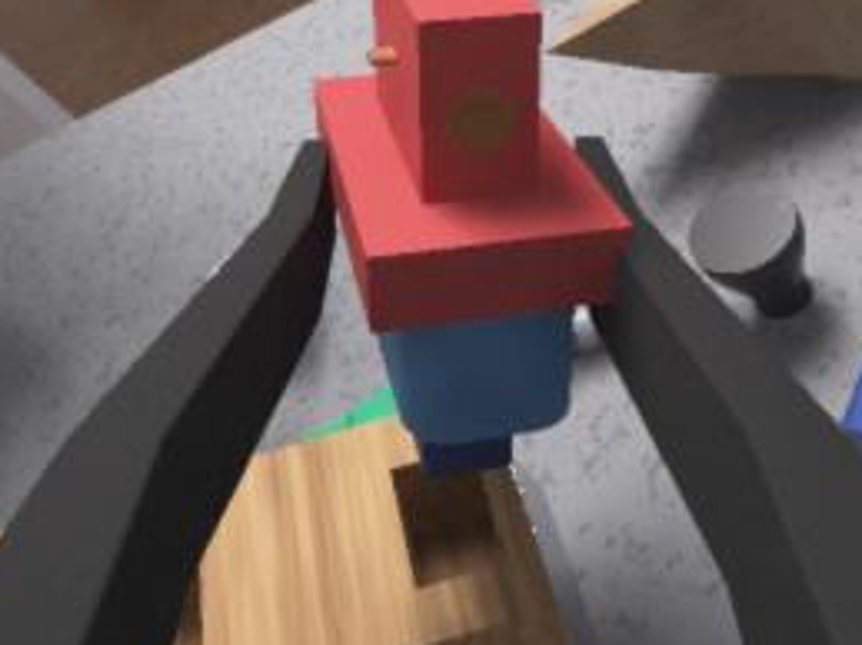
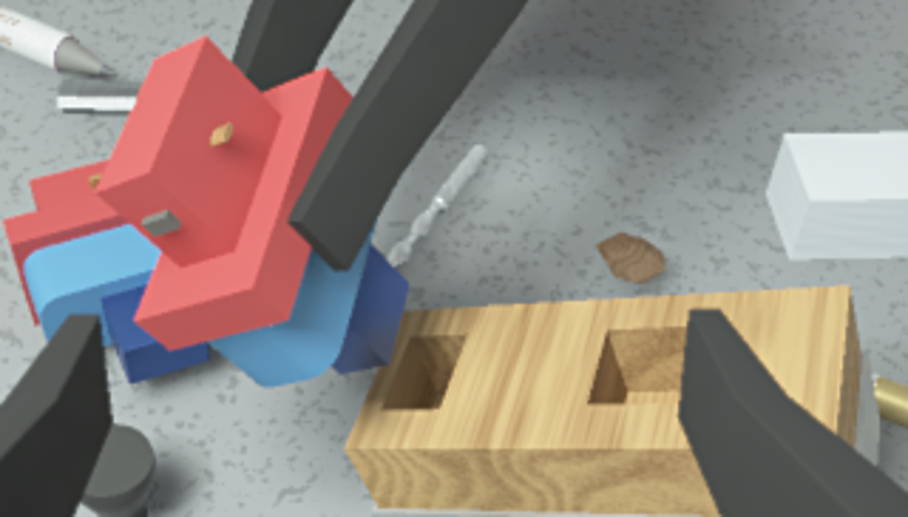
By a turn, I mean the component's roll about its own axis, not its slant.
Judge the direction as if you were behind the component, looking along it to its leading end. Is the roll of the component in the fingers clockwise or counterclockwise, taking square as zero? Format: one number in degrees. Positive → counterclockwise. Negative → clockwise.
12.4

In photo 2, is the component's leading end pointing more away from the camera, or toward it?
away

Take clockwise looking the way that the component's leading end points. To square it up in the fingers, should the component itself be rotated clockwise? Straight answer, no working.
yes

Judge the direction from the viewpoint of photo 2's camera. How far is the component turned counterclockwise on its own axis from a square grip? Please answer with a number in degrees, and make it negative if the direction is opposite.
12.4
